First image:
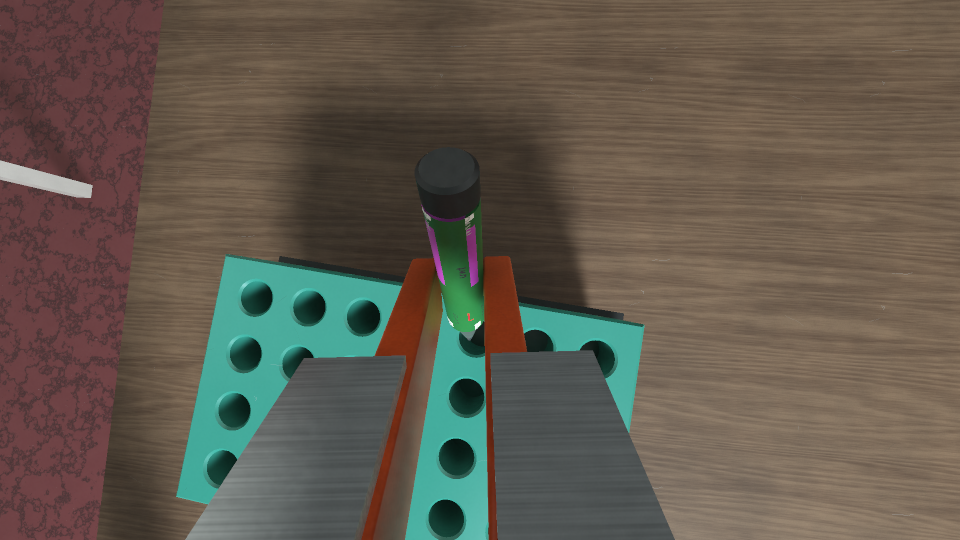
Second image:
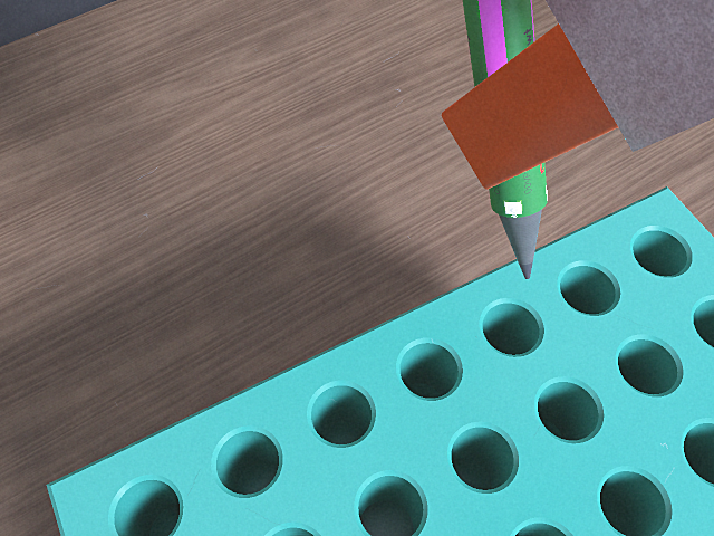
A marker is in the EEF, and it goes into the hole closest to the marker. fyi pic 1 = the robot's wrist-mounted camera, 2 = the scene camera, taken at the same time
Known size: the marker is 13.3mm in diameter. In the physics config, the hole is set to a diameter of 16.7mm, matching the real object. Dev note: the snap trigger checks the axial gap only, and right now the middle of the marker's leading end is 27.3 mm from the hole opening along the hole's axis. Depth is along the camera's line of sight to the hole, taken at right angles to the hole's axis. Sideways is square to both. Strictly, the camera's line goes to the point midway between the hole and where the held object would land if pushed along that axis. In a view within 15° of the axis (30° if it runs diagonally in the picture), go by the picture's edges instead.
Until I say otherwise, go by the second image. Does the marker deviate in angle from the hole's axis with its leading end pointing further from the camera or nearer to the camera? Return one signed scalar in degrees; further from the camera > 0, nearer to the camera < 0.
-15

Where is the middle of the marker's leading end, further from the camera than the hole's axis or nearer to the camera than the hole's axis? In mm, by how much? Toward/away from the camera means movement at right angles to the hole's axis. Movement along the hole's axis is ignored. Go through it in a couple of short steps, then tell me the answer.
Leading end at x=527, y=277, hole at x=511, y=326
Gap along the axis ≈ 27.3 mm
Pushed straight in, it lands at x=507, y=322
Its miss has a component of 2.2 px further from the camera
Scale that way ≈ 3.01 px/mm
Offset = 2.2 / 3.01 = 0.7 mm
=> Further, 0.7 mm

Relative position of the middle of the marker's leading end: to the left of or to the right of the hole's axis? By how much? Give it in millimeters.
Left, 1.8 mm

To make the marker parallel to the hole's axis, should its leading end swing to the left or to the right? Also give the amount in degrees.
Left, 23°

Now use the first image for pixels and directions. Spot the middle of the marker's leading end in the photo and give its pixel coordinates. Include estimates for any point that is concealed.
x=469, y=339

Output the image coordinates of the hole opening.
x=476, y=337

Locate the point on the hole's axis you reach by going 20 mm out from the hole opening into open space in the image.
x=471, y=341

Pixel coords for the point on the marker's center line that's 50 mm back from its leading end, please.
x=461, y=276

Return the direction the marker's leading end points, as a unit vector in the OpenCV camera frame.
[0.03, 0.52, 0.86]

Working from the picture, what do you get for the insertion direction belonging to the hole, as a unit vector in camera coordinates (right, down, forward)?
[0.09, 0.07, 0.99]

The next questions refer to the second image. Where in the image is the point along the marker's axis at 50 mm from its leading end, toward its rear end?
x=507, y=99

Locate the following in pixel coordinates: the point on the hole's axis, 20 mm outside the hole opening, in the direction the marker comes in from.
x=526, y=295

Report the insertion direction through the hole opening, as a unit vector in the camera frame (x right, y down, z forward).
[0.00, 0.49, 0.87]

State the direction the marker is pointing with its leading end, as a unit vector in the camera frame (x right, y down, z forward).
[0.23, 0.78, 0.58]

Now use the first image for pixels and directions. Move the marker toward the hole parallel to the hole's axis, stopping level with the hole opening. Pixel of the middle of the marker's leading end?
x=476, y=333
